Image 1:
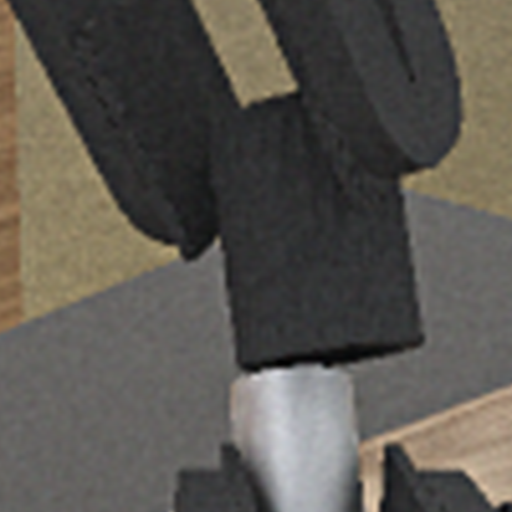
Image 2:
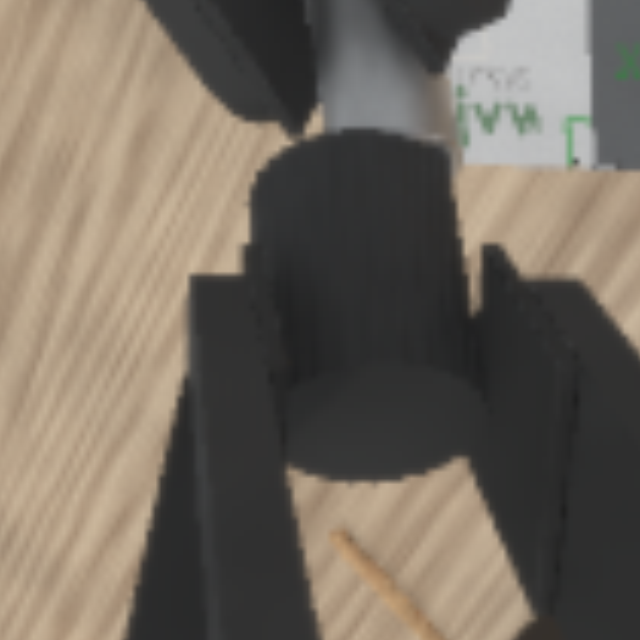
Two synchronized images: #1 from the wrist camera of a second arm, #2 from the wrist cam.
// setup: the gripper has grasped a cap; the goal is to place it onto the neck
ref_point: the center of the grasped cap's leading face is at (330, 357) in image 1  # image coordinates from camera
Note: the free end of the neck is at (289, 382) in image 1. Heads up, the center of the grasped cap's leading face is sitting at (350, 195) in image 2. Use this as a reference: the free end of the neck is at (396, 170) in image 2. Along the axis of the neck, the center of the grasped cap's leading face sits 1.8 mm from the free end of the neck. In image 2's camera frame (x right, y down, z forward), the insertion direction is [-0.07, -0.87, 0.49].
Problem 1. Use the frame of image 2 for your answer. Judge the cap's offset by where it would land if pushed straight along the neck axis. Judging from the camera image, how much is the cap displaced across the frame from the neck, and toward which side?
4.5 mm toward the left
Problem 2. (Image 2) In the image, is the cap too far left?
Yes
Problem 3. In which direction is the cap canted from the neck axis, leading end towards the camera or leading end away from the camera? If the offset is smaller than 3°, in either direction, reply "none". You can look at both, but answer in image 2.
Away
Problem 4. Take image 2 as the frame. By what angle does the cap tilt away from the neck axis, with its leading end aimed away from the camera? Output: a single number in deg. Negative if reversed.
+10
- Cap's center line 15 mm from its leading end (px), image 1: (309, 210)
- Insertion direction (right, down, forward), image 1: [0.05, 0.96, -0.26]
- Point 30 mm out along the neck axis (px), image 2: (446, 482)
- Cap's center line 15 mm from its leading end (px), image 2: (364, 330)
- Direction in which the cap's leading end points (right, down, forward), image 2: [-0.01, -0.78, 0.63]
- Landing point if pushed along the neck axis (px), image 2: (347, 178)
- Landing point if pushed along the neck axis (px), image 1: (332, 374)
